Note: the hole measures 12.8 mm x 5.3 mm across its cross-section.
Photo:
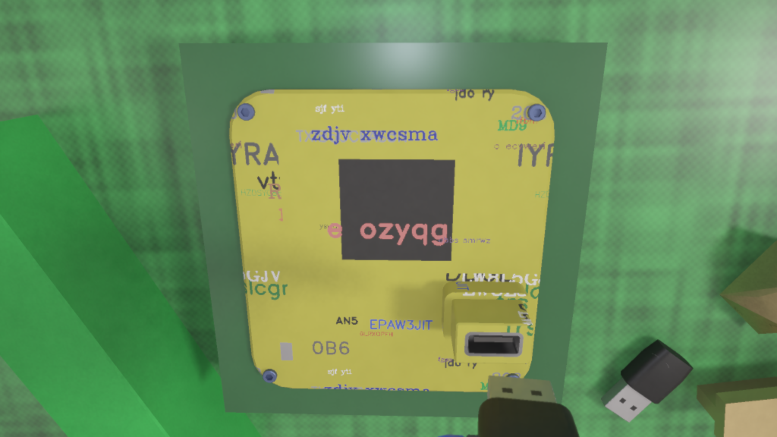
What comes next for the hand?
Swing the held component's back end 4° to the right and 10° away from the viewer, pivoting on its tip. Move the held component 2.4 mm to the left and 6.3 mm away from the viewer. Then push it straight in.
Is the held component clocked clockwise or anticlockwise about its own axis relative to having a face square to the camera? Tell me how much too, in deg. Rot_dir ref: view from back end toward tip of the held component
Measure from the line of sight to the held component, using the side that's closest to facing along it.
12° clockwise
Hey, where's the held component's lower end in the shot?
[518, 387]
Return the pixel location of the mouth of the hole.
[493, 344]
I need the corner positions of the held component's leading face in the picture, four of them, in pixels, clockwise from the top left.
[488, 374], [550, 380], [548, 401], [487, 395]
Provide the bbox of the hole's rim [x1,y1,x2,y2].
[467, 334, 520, 354]
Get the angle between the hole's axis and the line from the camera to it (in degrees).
34
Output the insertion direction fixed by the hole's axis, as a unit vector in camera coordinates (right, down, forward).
[0.03, -0.32, 0.95]
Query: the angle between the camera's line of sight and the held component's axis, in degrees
28
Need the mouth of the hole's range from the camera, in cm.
13.5 cm
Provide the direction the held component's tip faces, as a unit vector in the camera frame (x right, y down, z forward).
[0.16, -0.17, 0.97]
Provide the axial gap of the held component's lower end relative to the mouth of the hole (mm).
26.0
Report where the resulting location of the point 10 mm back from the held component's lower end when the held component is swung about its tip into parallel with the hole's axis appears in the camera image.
[529, 422]
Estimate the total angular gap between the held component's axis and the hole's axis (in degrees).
11
